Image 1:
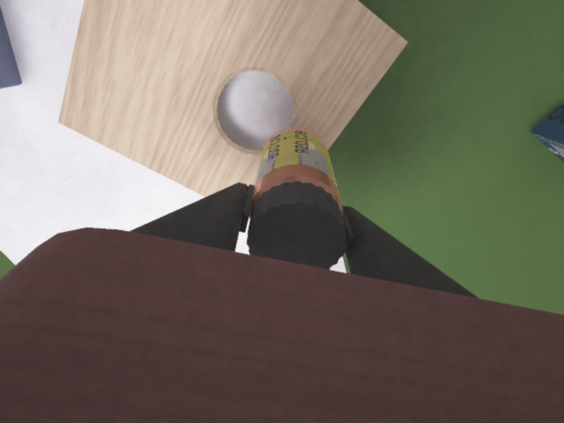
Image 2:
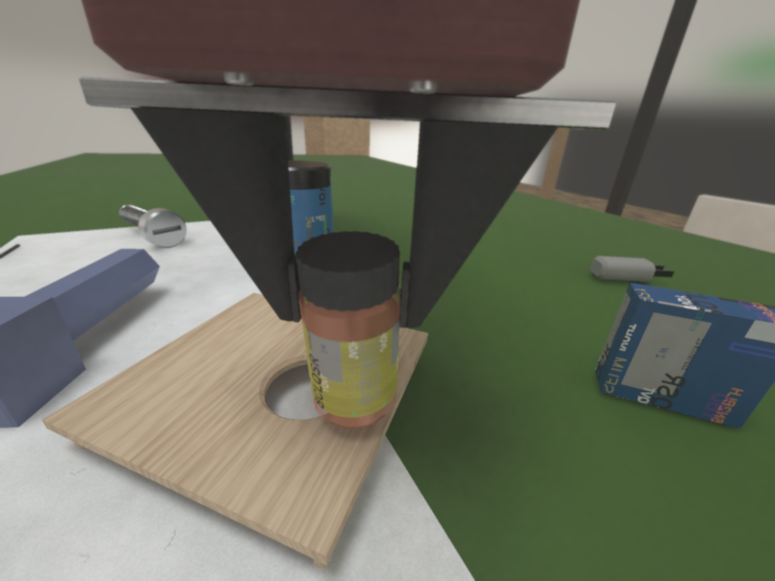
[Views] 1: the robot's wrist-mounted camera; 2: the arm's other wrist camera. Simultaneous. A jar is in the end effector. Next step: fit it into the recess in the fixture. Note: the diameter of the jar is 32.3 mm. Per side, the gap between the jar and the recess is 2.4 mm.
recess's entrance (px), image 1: (255, 114)
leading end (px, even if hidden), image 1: (294, 157)
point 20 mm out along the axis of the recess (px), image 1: (251, 125)
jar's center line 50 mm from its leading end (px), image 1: (295, 220)
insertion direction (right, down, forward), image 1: [0.01, -0.52, 0.86]
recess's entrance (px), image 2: (307, 382)
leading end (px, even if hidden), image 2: (355, 395)
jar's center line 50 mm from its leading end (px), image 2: (350, 284)
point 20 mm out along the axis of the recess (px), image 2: (304, 345)
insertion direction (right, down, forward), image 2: [-0.04, 0.90, 0.44]
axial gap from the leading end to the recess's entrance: 7.9 mm
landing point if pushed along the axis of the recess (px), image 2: (355, 410)
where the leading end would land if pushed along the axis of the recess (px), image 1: (293, 152)
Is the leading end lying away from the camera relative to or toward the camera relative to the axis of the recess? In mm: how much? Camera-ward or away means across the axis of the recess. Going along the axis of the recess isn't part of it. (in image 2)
toward, 18.6 mm
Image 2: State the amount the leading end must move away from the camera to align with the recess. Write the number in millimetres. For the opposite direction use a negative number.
18.6
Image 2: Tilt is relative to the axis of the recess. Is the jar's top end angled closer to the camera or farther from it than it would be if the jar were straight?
It's angled closer to the camera.
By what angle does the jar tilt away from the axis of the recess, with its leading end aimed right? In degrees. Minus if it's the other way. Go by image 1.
2
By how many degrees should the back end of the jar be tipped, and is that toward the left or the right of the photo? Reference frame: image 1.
2°, toward the right.
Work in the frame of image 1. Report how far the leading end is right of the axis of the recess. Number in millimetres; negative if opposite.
19.6
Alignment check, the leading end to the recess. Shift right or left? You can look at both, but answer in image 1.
left
